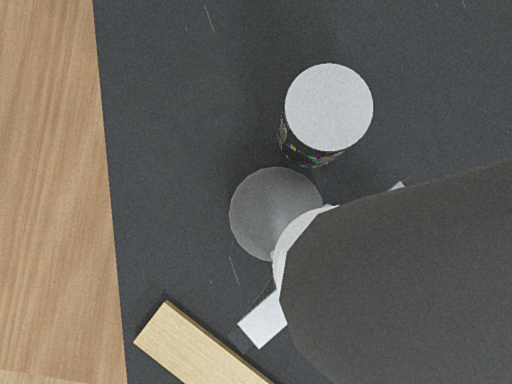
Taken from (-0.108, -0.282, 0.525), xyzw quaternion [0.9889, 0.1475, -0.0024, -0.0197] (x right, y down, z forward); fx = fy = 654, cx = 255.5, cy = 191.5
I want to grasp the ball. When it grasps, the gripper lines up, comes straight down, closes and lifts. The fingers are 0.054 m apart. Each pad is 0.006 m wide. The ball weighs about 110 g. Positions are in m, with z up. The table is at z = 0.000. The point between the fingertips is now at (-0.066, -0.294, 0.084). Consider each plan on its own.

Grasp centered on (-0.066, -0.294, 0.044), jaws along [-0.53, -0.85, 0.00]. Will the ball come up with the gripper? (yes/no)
no

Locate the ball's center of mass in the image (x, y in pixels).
(276, 214)

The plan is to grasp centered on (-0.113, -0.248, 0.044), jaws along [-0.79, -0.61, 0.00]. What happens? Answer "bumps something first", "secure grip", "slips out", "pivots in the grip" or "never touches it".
bumps something first
